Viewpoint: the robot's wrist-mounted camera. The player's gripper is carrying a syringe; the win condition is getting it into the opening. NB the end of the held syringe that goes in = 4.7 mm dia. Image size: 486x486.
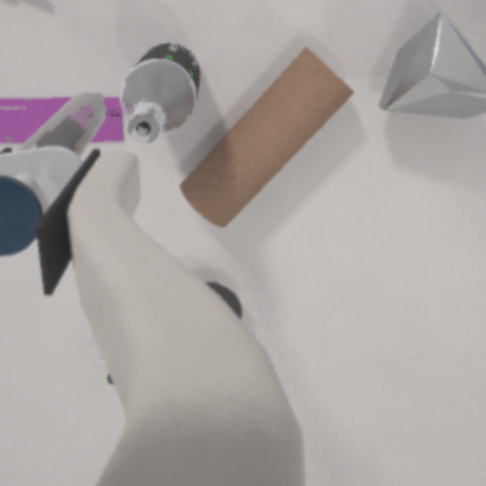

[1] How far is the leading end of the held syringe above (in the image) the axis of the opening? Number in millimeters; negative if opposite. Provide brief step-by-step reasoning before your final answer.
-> Tip at (97, 98), opening at (143, 129)
Gap along the axis ≈ 2.1 mm
Pushed straight in, it lands at (99, 96)
Its miss has a component of 32.9 px toward the top of the picture
Scale that way ≈ 3.08 px/mm
Offset = 32.9 / 3.08 = 10.7 mm
Answer: 10.7

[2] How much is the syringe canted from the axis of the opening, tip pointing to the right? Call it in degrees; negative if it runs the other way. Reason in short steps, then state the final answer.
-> Tip at (97, 98)
50 mm back along its center line: (64, 137)
If it were straight, that would be at (54, 144)
The difference has a component of 10.8 px to the right
At about 4.42 px/mm, that's 10.8 / 4.42 = 2.4 mm
Its back end leans asin(2.4 / 50) = 3° that way, so its tip points to the left
Answer: -3

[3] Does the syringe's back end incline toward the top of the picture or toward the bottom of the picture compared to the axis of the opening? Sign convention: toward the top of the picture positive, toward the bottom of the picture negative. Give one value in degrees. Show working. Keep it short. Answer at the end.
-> Tip at (97, 98)
50 mm back along its center line: (64, 137)
If it were straight, that would be at (54, 144)
The difference has a component of 6.2 px toward the top of the picture
At about 4.22 px/mm, that's 6.2 / 4.22 = 1.5 mm
Its back end leans asin(1.5 / 50) = 2° that way, so its tip points toward the bottom of the picture
Answer: 2

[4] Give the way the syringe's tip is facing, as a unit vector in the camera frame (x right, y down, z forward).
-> [-0.09, -0.30, 0.95]

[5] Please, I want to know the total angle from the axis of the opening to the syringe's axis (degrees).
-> 3
